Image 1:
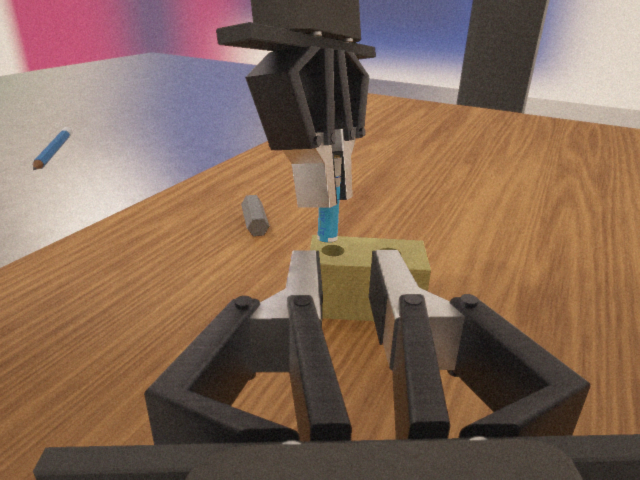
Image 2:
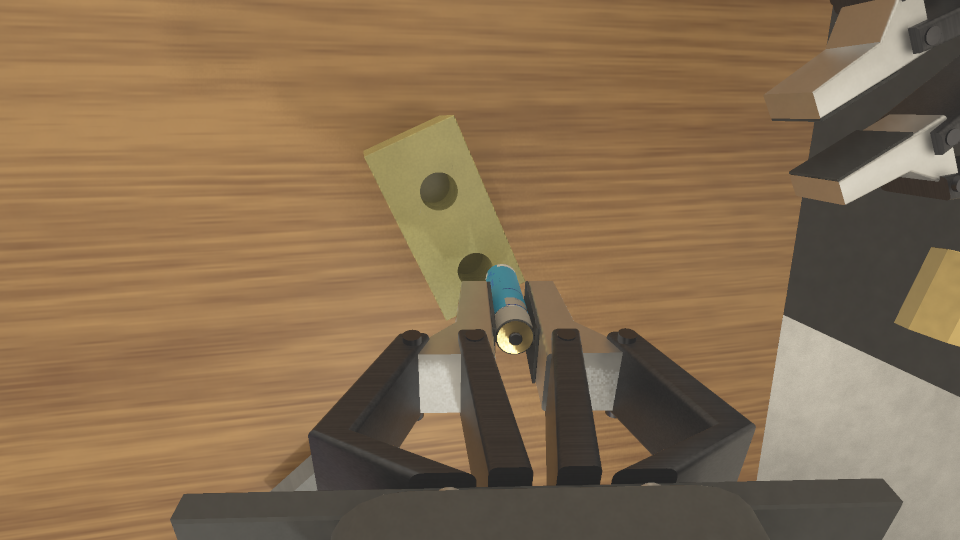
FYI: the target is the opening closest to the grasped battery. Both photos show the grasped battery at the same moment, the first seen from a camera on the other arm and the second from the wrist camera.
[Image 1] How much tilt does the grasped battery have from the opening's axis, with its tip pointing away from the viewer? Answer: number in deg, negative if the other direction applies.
-10
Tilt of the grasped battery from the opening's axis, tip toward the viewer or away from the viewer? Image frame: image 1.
toward
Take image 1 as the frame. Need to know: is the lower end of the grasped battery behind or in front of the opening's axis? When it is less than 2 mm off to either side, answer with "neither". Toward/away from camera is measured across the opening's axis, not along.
in front
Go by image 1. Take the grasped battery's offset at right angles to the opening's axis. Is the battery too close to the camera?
Yes.
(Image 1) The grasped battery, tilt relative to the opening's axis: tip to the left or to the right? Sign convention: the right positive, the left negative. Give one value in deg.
0
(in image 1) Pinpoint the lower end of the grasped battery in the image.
(327, 239)
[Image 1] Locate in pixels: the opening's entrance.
(332, 250)
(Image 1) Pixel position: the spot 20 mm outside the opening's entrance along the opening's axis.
(334, 217)
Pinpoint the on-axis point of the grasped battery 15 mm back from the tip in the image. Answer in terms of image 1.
(328, 212)
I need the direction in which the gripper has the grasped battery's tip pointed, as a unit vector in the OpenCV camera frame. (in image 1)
[-0.04, 0.95, 0.31]
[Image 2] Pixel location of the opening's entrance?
(475, 270)
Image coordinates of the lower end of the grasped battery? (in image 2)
(501, 277)
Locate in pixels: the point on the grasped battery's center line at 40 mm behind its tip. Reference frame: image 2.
(513, 330)
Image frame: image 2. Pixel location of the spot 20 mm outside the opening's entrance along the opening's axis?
(488, 287)
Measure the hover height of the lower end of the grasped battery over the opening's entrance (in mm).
9.7 mm
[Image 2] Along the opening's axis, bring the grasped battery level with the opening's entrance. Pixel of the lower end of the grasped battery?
(494, 270)
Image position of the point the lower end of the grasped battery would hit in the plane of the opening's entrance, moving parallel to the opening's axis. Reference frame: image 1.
(326, 255)
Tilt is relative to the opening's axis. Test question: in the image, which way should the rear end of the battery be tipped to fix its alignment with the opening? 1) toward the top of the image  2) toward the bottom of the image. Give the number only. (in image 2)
1
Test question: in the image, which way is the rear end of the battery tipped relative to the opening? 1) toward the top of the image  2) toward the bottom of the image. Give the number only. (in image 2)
2
